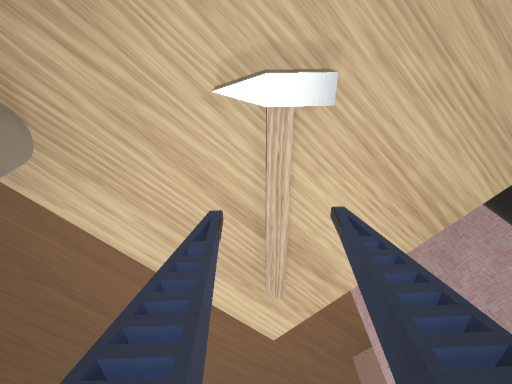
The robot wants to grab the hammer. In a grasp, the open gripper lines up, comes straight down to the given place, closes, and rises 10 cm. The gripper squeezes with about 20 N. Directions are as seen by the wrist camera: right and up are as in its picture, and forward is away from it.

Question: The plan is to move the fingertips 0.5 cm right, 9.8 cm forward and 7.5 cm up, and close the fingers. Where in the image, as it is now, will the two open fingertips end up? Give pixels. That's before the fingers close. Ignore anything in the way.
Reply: (243, 110) and (304, 109)

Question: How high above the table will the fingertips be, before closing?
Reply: 1.4 cm

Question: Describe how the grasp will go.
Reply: It's held firmly, and lifts cleanly.
